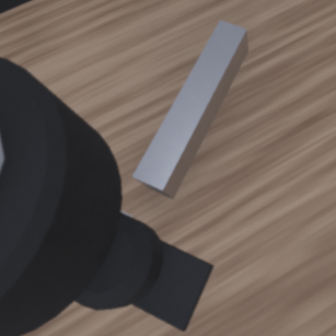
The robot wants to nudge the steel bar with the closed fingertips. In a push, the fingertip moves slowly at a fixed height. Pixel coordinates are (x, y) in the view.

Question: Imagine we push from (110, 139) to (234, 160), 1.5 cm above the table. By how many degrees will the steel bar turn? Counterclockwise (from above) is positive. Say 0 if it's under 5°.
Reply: 48
